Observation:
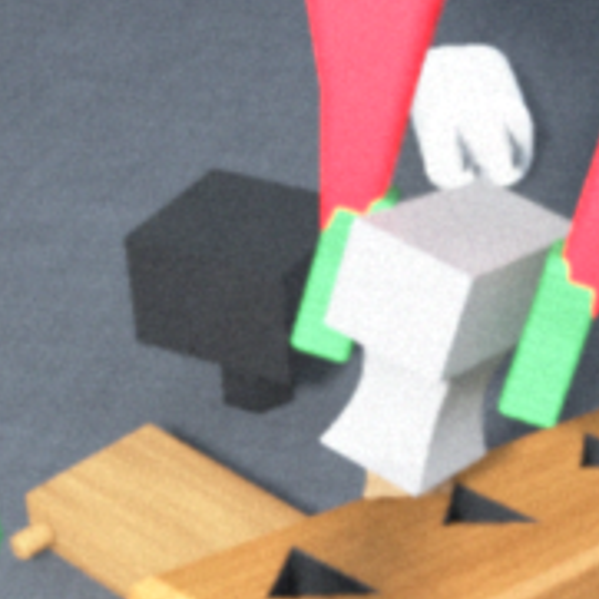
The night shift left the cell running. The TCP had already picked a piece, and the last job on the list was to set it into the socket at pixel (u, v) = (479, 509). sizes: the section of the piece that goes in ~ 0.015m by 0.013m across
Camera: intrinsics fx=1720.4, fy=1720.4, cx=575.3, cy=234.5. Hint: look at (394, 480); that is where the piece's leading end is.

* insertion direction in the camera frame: [-0.20, 0.95, 0.26]
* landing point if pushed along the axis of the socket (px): (392, 493)

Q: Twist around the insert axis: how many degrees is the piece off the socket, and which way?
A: 7°, counterclockwise

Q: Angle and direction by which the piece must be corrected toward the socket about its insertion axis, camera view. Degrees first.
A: 7° clockwise

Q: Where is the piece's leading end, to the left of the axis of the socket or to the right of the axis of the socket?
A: left

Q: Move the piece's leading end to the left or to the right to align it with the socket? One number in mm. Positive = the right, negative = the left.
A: 14

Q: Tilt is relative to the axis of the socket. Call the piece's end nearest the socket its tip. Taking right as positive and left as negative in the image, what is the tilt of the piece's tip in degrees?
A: -6°

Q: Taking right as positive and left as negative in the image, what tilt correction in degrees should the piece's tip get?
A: 6°

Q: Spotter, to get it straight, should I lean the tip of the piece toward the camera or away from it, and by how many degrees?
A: Toward the camera, 6°
